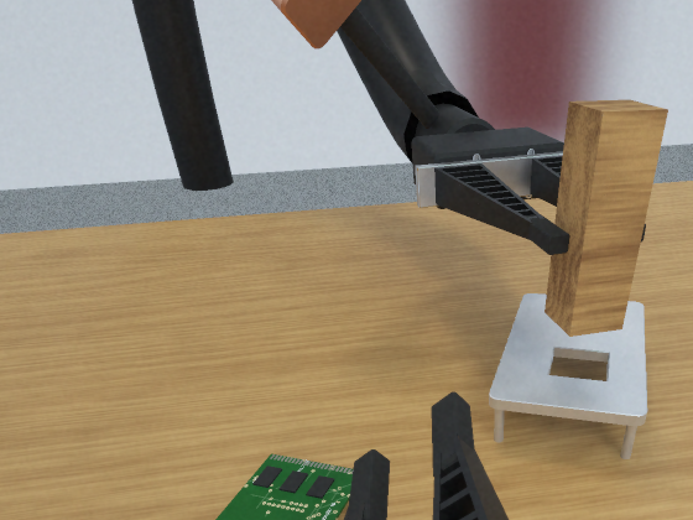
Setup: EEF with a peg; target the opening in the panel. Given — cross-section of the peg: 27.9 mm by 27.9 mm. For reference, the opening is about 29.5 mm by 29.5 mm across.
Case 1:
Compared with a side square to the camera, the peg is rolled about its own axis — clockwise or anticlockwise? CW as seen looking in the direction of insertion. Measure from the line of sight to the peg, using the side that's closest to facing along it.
anticlockwise
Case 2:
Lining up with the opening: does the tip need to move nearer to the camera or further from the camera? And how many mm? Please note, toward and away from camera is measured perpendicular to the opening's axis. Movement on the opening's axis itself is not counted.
further, 5.2 mm
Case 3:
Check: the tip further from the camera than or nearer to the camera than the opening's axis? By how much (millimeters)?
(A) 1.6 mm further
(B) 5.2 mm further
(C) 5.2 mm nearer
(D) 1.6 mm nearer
C
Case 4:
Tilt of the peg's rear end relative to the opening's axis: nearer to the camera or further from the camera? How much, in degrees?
further, 1°
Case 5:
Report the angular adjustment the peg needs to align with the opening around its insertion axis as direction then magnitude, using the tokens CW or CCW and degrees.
CW 31
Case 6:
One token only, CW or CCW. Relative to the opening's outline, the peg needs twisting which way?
CW
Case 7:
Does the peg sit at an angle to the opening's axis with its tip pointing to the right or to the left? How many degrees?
left, 2°
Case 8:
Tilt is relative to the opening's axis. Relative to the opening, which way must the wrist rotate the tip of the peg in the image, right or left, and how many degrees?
Right, 2 degrees
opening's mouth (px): [579, 363]
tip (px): [582, 320]
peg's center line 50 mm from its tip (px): [599, 215]
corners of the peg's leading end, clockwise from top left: [544, 312], [594, 305], [622, 329], [569, 336]
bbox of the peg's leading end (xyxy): [544, 305, 622, 336]
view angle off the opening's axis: 60°
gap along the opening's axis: 26.9 mm
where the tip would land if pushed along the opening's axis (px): [576, 367]
